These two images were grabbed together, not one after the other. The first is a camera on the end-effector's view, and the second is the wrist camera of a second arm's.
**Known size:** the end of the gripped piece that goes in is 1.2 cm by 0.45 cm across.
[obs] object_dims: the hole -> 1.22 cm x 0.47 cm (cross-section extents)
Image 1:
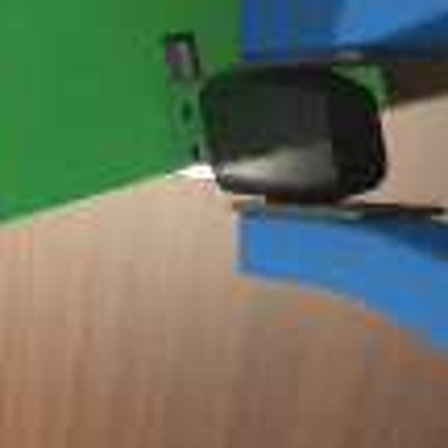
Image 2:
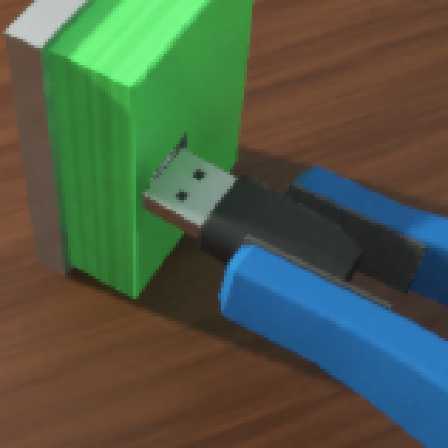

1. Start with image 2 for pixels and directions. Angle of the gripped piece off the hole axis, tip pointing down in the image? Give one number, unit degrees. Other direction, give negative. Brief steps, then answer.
Tip at (162, 177)
30 mm back along its center line: (313, 262)
If it were straight, that would be at (318, 253)
The difference has a component of 9.9 px down in the image
At about 6.09 px/mm, that's 9.9 / 6.09 = 1.6 mm
Its back end leans asin(1.6 / 30) = 3° that way, so its tip points up in the image
=> -3
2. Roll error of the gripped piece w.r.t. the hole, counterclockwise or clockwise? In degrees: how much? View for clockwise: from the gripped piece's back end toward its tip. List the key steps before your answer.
Across its tip, its midline runs from (142, 200) to (181, 154)
Matched to the hole, that would run from (142, 200) to (181, 155)
So it's rolled about 1° counterclockwise
=> counterclockwise, 1°
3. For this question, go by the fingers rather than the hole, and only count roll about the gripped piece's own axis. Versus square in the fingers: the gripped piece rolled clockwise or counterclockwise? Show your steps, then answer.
Across its tip, its midline runs from (142, 200) to (181, 154)
Square in the fingers, that would run from (142, 194) to (180, 160)
So it's rolled about 14° counterclockwise
=> counterclockwise
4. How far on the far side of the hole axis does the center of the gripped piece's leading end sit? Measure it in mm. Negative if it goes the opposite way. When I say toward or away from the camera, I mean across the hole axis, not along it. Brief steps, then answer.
Image 2: tip at (162, 177), hole at (169, 162)
Image 1: tip at (182, 126), hole at (187, 78)
Let g be the gap along the axis, d the offset away from image 2's camera, and s the offset downward in image 2
s ≈ 2.9 mm
In image 2 it looks 0.0 mm out along the axis: 0.95 g + 0.31 d = 0.0
In image 1 it looks 6.1 mm across the axis (down is positive): -0.68 d + 0.73 s = 6.1
Solving: g = 1.9 mm, d = -5.9 mm
=> -5.9
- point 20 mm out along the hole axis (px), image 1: (271, 72)
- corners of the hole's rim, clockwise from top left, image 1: (161, 36), (192, 29), (212, 120), (181, 128)
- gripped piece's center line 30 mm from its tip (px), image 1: (323, 136)
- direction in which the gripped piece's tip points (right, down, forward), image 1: [-0.54, -0.05, 0.84]
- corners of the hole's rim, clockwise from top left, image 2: (187, 131), (186, 148), (150, 193), (151, 177)
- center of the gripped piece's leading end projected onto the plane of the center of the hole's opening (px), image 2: (152, 172)
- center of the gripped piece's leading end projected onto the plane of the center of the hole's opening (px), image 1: (175, 126)
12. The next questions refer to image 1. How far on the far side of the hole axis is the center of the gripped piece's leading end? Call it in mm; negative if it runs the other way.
-2.1
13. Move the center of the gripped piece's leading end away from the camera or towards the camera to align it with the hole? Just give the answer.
away
